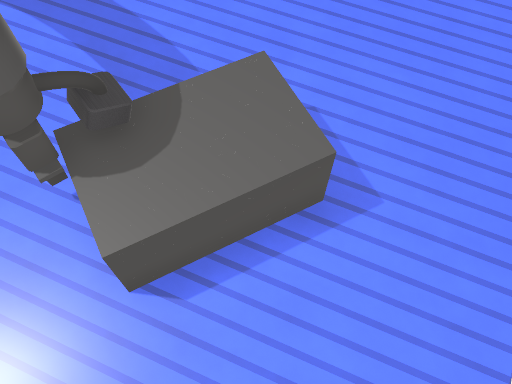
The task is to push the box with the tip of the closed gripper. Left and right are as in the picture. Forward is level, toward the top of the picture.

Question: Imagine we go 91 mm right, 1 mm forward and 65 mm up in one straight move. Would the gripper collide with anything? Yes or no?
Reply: Yes
